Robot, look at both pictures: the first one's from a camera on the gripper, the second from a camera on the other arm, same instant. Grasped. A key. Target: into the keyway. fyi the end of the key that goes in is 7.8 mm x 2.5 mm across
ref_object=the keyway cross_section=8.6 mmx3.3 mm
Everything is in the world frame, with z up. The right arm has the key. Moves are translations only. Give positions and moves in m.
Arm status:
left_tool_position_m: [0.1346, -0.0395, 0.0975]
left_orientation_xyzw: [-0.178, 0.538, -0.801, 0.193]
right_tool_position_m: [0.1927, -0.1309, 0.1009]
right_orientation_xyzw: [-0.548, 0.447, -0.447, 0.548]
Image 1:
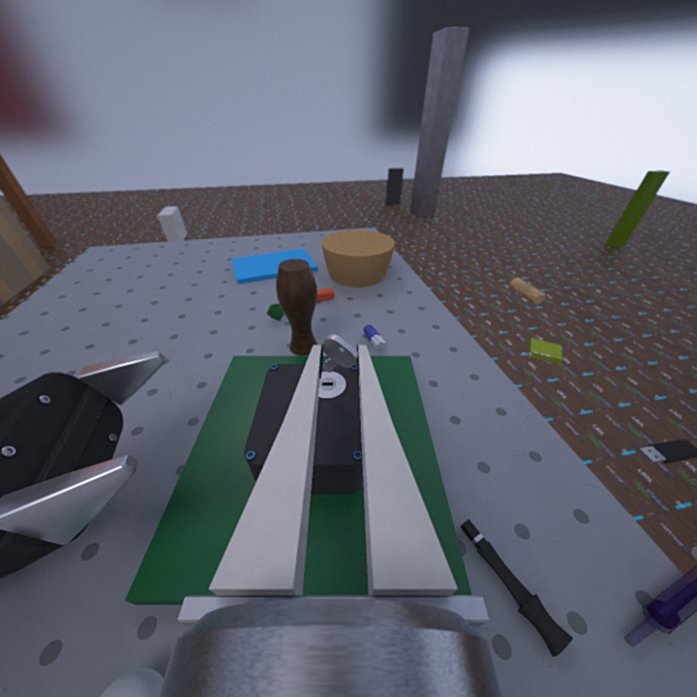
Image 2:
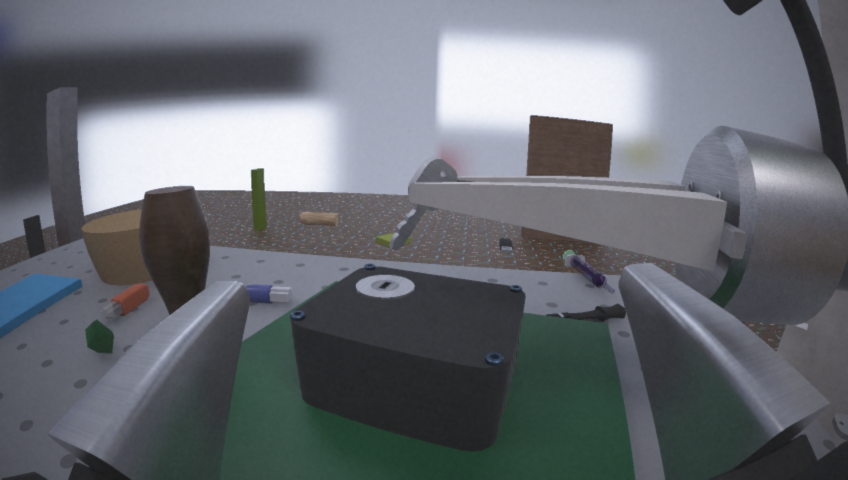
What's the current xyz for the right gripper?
[0.1927, -0.1309, 0.1009]

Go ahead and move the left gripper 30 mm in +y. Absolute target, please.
[0.1346, -0.0095, 0.0975]

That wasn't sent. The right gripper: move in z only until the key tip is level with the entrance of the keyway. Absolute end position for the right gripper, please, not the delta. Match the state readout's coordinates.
[0.1927, -0.1309, 0.0819]
